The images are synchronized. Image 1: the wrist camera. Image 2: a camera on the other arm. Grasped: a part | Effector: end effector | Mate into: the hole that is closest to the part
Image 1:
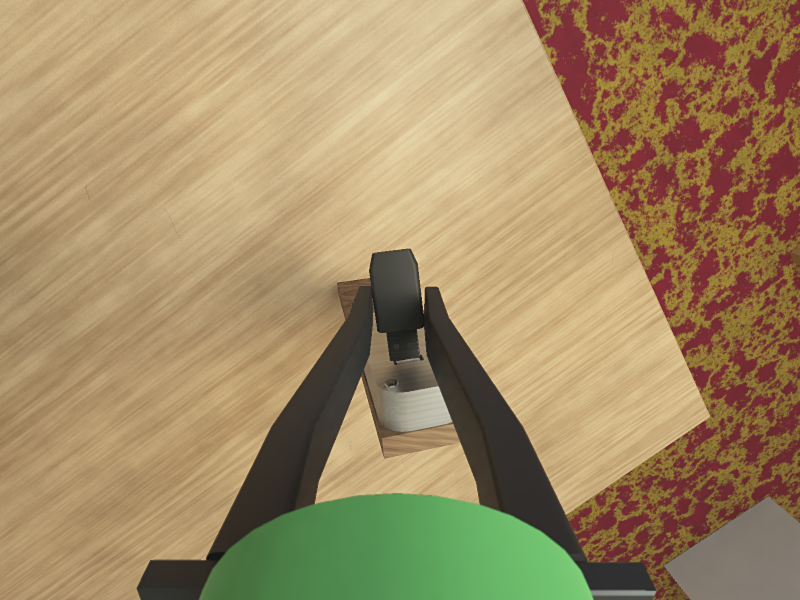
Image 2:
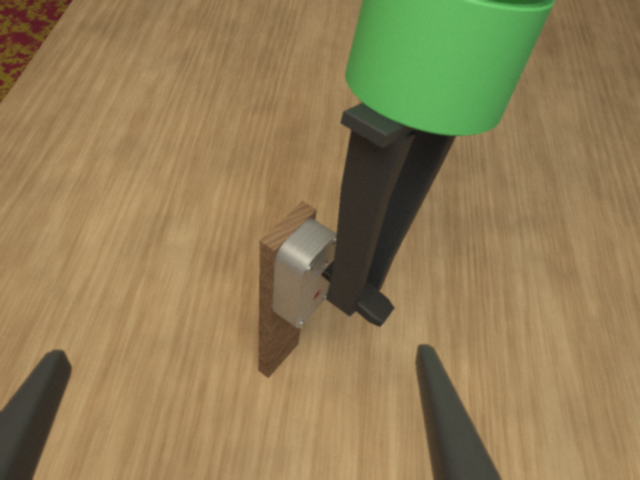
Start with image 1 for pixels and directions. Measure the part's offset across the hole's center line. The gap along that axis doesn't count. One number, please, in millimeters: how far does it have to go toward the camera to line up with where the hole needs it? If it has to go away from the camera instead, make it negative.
-2.9 mm
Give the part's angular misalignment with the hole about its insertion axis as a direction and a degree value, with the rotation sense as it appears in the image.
clockwise 13 deg
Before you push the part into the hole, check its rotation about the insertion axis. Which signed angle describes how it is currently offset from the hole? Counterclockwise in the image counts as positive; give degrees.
-13°
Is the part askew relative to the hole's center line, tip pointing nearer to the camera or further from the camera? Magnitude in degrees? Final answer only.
13° nearer
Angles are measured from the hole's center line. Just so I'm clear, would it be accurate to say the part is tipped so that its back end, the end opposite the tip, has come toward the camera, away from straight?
No
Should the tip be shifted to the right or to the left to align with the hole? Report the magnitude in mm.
1.2 mm right
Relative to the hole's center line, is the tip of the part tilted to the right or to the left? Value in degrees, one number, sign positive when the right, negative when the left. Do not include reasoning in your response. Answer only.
3
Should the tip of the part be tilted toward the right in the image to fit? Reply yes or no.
no
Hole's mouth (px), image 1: [408, 359]
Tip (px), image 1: [405, 357]
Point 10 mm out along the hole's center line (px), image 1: [406, 337]
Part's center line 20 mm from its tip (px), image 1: [398, 308]
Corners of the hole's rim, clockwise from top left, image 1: [392, 359], [421, 354], [424, 359], [394, 365]
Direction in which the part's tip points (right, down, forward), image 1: [0.12, 0.97, 0.20]
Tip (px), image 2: [327, 267]
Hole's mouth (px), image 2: [321, 269]
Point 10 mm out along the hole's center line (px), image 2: [335, 278]
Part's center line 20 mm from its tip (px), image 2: [355, 290]
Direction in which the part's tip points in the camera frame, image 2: [-0.76, -0.64, 0.10]
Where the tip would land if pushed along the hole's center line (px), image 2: [323, 264]
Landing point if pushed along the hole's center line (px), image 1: [405, 363]
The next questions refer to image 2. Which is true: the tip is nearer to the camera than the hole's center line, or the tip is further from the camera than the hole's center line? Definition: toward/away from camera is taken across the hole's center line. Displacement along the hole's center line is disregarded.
Nearer
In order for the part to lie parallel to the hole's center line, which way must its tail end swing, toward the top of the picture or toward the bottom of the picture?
Up
